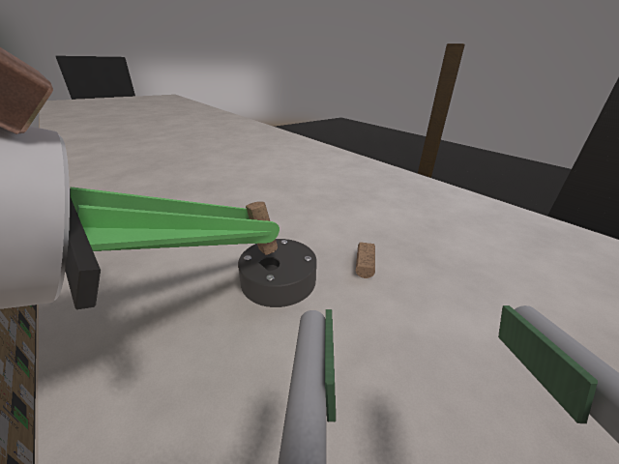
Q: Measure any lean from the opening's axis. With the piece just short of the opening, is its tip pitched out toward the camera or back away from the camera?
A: Out toward the camera
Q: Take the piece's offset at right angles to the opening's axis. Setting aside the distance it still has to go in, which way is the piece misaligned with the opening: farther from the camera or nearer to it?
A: Farther
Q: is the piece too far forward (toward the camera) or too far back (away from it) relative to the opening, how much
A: too far back, 3 mm
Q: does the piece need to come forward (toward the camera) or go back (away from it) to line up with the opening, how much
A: forward, 3 mm
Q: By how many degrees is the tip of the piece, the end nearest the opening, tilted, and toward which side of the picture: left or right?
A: 12° to the right
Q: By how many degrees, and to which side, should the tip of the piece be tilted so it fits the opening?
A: 12° to the left
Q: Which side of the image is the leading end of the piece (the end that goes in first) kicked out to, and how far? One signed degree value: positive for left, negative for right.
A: -12°
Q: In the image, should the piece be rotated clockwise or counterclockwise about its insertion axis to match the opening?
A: counterclockwise
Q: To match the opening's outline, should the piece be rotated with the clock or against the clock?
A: against
